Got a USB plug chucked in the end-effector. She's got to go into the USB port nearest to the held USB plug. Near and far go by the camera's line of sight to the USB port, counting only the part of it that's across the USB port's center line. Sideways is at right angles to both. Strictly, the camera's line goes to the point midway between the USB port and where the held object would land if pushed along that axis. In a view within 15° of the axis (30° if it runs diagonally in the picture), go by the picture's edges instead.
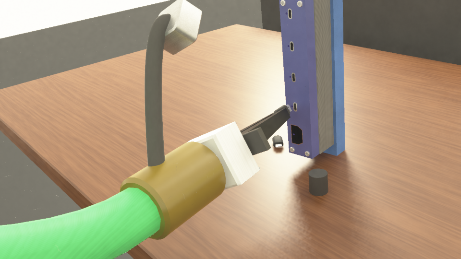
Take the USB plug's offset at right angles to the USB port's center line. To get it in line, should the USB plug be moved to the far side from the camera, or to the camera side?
To the camera side, 4.1 mm.
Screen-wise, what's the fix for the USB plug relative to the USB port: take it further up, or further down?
Take it further down on the screen.
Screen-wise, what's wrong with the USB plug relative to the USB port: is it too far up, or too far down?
It's too far up on the screen.
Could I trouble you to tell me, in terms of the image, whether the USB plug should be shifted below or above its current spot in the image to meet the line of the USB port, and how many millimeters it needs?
Below, 2.2 mm
